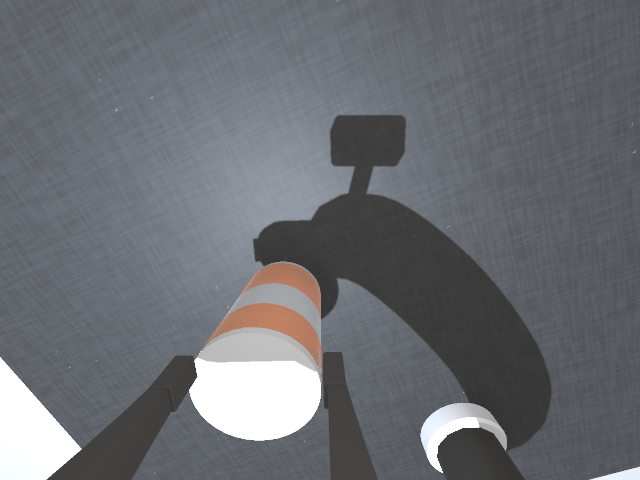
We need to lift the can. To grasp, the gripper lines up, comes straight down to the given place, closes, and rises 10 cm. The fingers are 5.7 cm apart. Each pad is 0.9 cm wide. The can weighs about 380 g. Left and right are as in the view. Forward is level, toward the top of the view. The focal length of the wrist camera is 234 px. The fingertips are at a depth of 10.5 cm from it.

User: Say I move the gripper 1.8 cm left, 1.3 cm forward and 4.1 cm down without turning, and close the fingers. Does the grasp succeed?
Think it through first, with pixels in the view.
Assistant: Open fingertips: [198, 296] and [292, 293]
Their height above the table: 8.7 cm
Way in: clear.
Between the pads: nothing. They close 0.5 cm to the side of it.
Answer: No

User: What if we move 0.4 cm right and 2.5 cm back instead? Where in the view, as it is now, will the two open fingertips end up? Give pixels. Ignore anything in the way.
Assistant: [211, 410] and [331, 408]

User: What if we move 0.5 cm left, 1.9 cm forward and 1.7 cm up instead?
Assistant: [151, 357] and [310, 354]
